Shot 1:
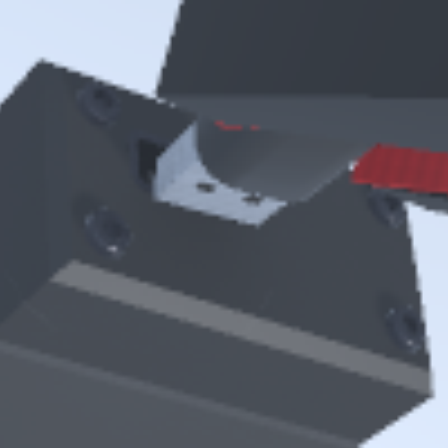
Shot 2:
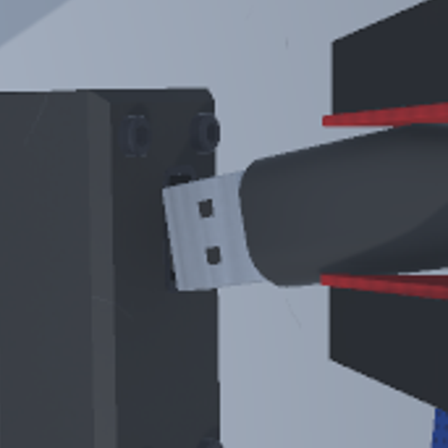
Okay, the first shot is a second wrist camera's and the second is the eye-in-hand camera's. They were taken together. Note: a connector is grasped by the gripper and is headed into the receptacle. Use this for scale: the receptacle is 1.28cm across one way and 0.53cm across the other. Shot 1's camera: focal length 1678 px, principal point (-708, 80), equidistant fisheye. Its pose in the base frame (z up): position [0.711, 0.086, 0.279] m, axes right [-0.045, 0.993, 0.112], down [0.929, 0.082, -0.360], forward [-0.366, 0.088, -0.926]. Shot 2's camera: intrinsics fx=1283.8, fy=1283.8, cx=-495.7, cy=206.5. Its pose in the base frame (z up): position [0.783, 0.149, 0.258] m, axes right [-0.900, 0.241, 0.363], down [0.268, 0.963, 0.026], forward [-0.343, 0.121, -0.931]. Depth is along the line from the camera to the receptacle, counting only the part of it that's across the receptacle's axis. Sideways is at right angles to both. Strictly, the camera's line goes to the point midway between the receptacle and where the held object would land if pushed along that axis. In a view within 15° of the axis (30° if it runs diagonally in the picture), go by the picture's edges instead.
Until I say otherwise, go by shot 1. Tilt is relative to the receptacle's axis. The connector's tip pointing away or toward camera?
away
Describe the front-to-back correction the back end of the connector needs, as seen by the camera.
Leaning away from the camera
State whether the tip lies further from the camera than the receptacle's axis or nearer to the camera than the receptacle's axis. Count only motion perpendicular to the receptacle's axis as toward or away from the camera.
nearer
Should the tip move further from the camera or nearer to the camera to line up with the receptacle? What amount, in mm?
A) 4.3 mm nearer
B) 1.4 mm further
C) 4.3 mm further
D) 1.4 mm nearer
B
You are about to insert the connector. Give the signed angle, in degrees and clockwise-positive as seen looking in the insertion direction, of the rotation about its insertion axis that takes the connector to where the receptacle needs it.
-3.2°
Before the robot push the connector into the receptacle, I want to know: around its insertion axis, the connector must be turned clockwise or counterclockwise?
Counterclockwise
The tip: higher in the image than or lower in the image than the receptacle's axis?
lower
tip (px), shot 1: (207, 192)
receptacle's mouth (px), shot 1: (188, 175)
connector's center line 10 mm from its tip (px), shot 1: (249, 156)
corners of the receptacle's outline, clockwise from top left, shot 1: (136, 137), (235, 171), (239, 214), (139, 180)
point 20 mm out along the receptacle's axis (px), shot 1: (304, 63)
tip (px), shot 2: (182, 239)
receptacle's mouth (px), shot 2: (180, 228)
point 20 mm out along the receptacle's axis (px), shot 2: (370, 234)
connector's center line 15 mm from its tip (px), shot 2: (300, 218)
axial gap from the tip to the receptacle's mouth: 1.7 mm
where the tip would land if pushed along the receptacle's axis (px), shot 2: (168, 238)
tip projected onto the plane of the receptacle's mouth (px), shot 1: (198, 200)
